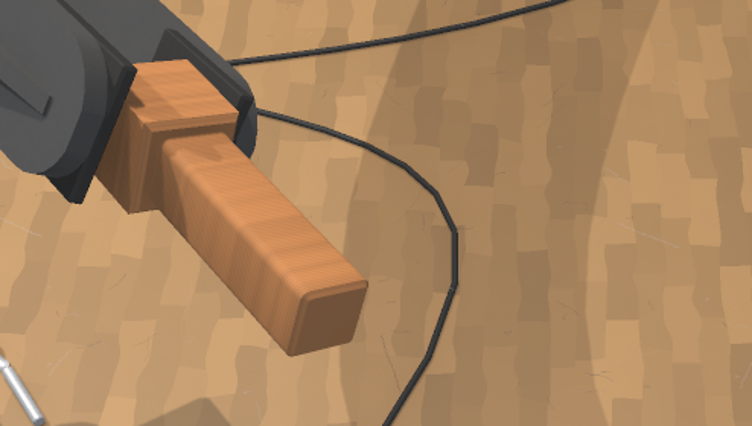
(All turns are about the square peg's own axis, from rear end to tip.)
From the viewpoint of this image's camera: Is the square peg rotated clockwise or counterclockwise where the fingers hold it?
Counterclockwise
